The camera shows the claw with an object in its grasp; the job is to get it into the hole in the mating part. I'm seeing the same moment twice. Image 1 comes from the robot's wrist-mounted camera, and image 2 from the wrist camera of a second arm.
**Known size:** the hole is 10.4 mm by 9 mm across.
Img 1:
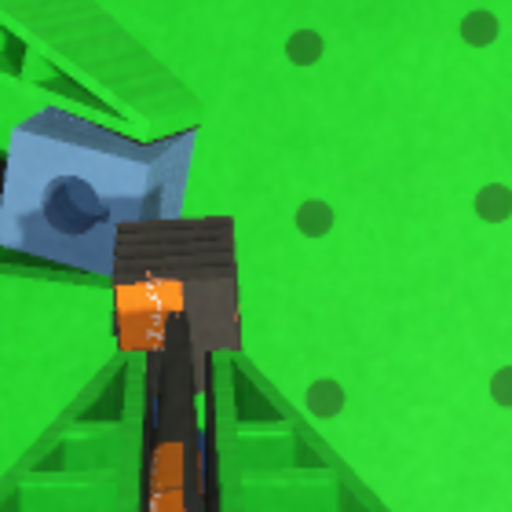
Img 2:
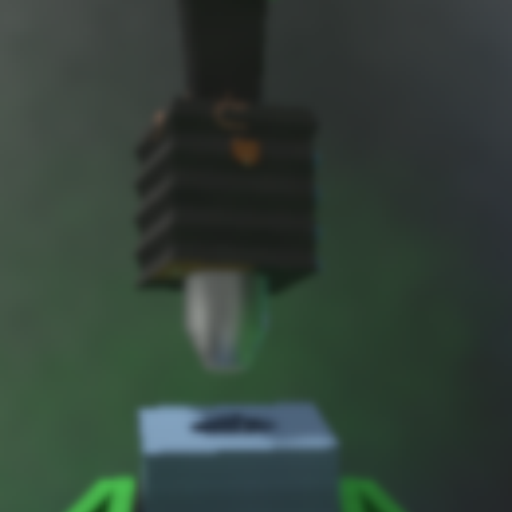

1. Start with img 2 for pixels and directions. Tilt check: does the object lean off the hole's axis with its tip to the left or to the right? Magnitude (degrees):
0 degrees
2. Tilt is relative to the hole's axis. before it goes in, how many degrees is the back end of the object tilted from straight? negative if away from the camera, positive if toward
-18°
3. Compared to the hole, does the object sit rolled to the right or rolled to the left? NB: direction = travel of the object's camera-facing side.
right
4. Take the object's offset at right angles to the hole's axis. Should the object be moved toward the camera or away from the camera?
toward the camera
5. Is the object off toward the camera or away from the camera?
away from the camera
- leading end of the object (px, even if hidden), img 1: (178, 247)
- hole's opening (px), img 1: (70, 205)
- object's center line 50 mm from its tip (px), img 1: (179, 432)
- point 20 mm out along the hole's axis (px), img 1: (15, 249)
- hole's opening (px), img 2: (233, 426)
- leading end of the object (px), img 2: (226, 368)
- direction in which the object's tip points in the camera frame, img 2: [0.01, 0.98, -0.22]
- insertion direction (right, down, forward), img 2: [0.02, 1.00, 0.09]
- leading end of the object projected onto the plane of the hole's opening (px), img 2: (227, 393)
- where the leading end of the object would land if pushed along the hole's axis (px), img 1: (184, 240)
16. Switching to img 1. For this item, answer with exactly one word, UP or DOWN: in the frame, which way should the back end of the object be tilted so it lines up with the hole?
UP
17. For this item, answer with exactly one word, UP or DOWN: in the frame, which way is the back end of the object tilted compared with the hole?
DOWN
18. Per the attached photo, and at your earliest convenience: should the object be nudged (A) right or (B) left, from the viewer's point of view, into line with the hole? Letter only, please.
B
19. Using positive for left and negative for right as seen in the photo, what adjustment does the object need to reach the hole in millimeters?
+16.9 mm
